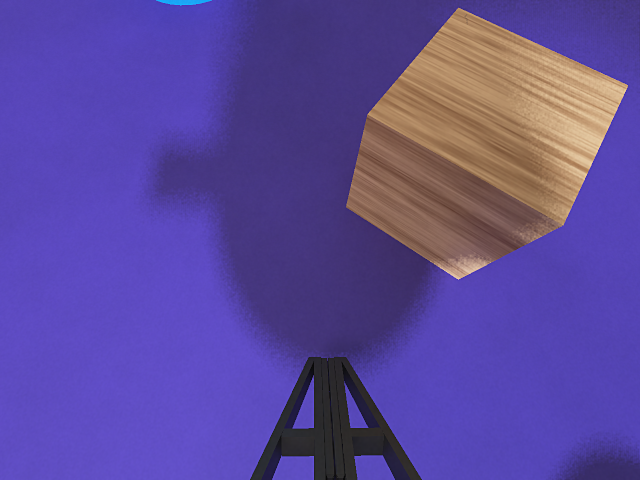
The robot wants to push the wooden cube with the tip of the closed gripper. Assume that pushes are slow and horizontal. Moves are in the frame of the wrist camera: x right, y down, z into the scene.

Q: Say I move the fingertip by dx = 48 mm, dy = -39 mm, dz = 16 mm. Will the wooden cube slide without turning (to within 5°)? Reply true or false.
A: false
